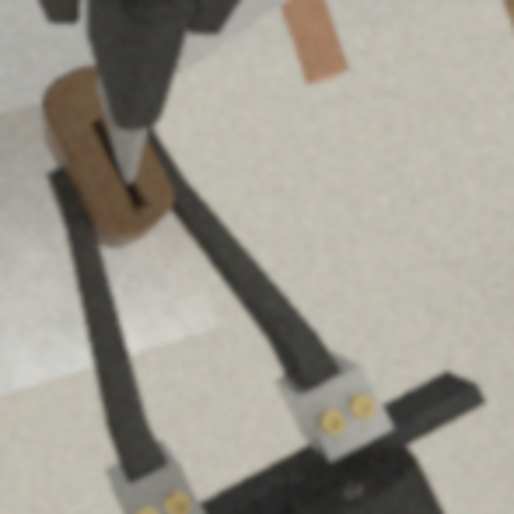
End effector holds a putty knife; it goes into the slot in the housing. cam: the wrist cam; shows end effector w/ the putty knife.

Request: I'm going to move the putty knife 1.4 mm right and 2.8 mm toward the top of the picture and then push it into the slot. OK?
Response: Not yet. That move goes the wrong way. Tilt the putty knife's tail end 2.9 degrees toward the bottom of the picture, pivoting on its leading end. Roll it 10.6 degrees counterclockwise, as seen from its tail end. Move the putty knife 1.4 mm right and 2.8 mm toward the bottom of the picture. Then guide it straight in.
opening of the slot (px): (117,162)
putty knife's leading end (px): (114,141)
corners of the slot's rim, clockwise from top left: (90,121), (100,116), (145,203), (134,209)
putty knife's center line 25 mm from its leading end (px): (117,114)
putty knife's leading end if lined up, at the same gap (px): (121,153)
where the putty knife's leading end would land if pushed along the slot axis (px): (111,150)
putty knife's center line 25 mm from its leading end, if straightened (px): (120,120)
